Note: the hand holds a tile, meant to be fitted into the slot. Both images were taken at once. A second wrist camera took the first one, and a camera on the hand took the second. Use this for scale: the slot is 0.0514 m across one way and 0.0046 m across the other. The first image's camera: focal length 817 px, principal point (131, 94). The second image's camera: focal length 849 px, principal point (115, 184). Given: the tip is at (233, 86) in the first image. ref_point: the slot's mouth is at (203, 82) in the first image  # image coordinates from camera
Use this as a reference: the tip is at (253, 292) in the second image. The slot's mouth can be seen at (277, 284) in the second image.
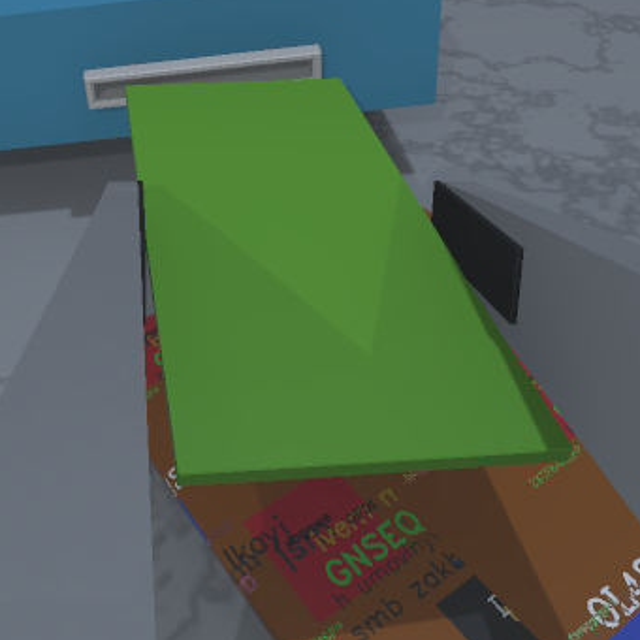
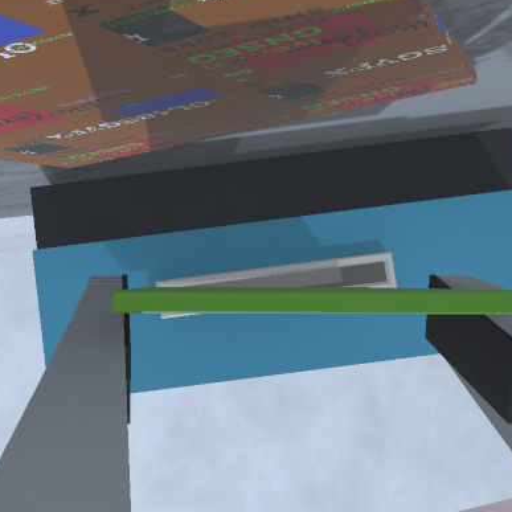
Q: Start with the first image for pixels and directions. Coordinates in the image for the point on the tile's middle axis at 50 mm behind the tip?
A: (284, 221)
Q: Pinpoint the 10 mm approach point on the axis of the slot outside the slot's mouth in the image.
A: (206, 103)
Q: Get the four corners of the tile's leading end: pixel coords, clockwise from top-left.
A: (125, 85), (339, 77), (338, 87), (125, 94)
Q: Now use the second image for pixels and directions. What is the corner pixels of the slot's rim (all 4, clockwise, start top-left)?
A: (166, 288), (384, 261), (388, 281), (168, 308)
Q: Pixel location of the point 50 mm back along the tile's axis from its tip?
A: (280, 296)
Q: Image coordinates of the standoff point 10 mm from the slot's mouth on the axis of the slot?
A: (285, 284)
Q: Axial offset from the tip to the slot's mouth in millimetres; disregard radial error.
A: 5.3 mm
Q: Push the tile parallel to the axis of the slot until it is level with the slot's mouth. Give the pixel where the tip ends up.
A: (249, 292)
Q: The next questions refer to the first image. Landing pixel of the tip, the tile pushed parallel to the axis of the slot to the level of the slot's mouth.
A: (230, 75)
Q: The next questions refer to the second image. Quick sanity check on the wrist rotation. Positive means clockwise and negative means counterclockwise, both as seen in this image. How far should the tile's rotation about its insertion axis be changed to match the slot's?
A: -7°
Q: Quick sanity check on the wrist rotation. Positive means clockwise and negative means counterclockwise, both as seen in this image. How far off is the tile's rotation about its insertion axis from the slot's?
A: 7°
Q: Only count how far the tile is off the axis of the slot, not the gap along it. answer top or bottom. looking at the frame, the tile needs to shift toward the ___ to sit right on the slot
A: top
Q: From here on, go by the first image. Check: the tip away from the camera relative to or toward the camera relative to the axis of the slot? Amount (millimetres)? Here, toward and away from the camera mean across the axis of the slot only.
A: Toward, 0.3 mm
